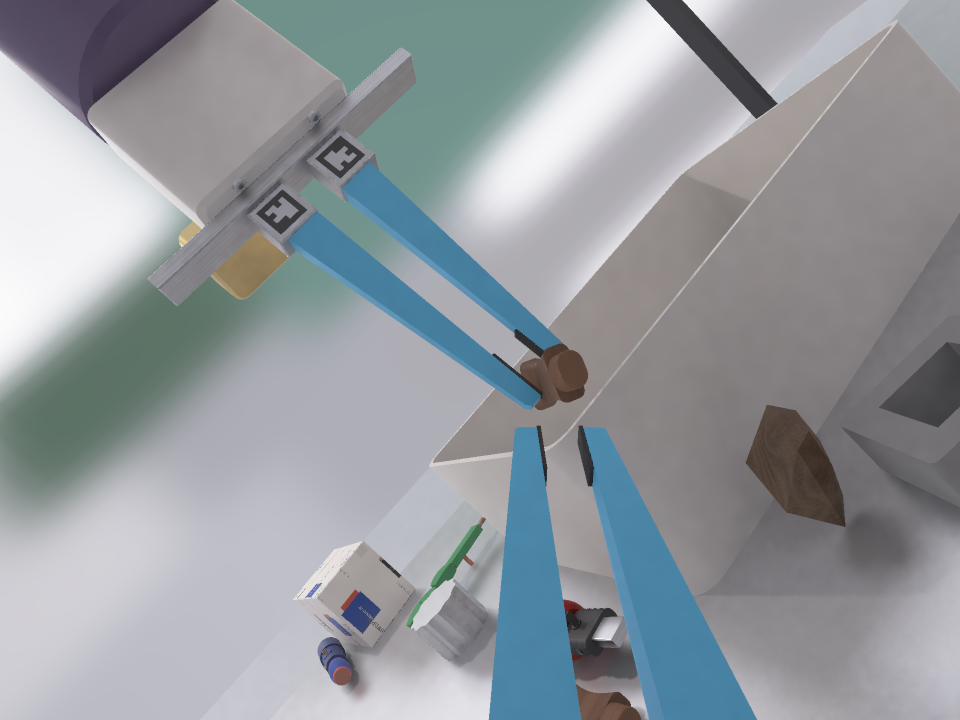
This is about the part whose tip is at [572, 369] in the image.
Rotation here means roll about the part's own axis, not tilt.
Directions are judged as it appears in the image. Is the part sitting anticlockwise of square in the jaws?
no
